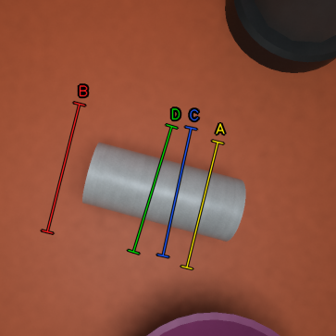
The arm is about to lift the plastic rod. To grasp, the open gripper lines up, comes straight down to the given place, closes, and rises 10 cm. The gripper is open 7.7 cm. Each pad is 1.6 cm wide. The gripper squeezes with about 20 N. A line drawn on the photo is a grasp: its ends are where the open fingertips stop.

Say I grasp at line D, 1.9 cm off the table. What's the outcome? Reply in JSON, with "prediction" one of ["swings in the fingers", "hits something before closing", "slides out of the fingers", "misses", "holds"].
{"prediction": "holds"}
